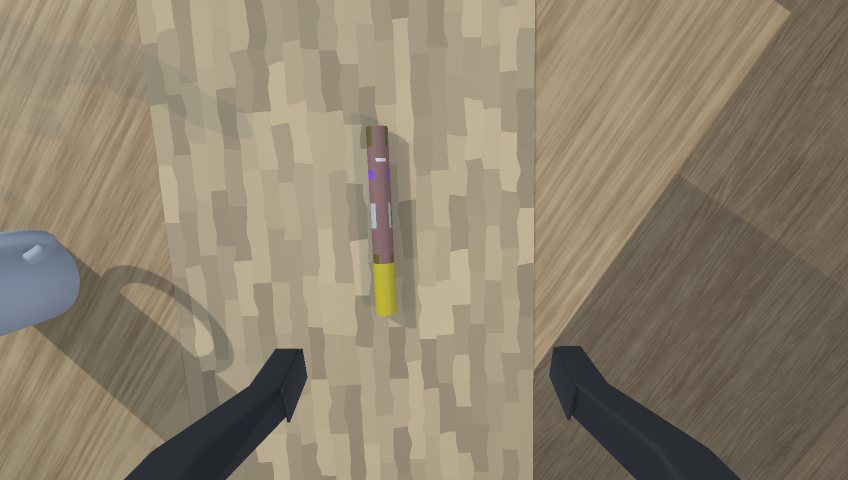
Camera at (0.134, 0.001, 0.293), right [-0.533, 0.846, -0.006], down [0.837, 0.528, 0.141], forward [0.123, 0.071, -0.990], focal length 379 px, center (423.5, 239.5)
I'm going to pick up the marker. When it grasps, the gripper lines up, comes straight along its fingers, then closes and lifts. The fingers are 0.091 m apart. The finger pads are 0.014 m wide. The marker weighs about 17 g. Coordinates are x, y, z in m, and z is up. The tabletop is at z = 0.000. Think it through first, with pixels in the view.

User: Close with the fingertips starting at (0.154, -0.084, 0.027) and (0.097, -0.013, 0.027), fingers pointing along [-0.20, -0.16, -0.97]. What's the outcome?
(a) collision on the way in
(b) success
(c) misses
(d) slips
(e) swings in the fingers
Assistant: Open fingertips: (306, 144) and (438, 127)
Their height above the table: 0.027 m
Way in: clear.
Between the pads: nothing. They close 0.009 m short of it.
Answer: c
